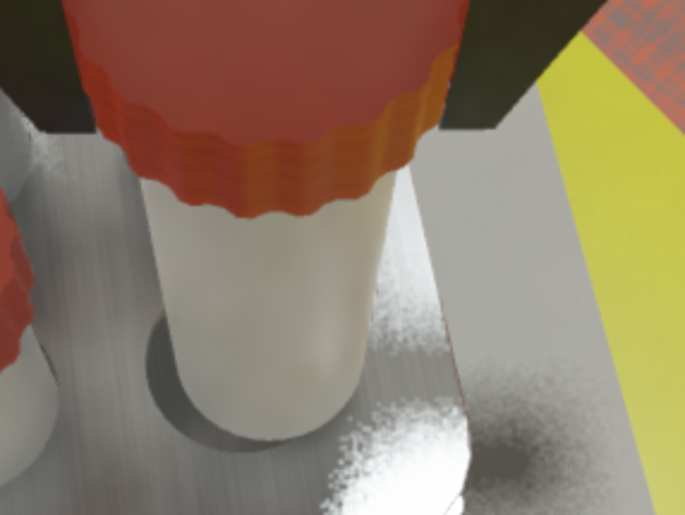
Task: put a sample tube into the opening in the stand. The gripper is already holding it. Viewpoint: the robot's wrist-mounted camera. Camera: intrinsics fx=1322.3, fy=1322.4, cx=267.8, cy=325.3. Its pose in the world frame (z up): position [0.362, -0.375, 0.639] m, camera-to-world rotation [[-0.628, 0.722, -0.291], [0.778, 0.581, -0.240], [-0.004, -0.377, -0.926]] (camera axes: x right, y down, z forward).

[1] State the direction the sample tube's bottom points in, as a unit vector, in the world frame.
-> [0.00, 0.00, -1.00]
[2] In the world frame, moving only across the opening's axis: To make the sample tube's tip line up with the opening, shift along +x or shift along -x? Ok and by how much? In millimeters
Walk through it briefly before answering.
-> Move right ≈ -3.8 mm, along [-0.66, 0.75, 0.00]
Move to the far side ≈ -0.1 mm, along [-0.75, -0.66, 0.00]
x: -3.8 × -0.66 + -0.1 × -0.75 = 2.6 mm
Answer: +x, 2.6 mm
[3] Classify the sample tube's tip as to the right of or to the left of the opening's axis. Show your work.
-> Bottom at (269, 352), opening at (242, 359)
Gap along the axis ≈ 1.9 mm
Pushed straight in, it lands at (269, 357)
Its miss has a component of 27.7 px right
Scale that way ≈ 7.34 px/mm
Offset = 27.7 / 7.34 = 3.8 mm
Answer: Right
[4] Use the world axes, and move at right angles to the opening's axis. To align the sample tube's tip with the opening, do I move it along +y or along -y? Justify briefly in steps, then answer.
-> Move right ≈ -3.8 mm, along [-0.66, 0.75, 0.00]
Move to the far side ≈ -0.1 mm, along [-0.75, -0.66, 0.00]
y: -3.8 × 0.75 + -0.1 × -0.66 = -2.8 mm
Answer: -y
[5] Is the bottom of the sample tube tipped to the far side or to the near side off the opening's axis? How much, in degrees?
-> 0°
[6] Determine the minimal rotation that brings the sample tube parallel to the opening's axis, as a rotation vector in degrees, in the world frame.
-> [0, 0, 0]
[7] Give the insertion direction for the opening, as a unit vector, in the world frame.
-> [0.00, 0.00, -1.00]
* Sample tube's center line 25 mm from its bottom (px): (269, 276)
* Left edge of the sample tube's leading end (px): (185, 355)
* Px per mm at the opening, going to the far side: 6.9
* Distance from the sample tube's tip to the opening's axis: 3.8 mm
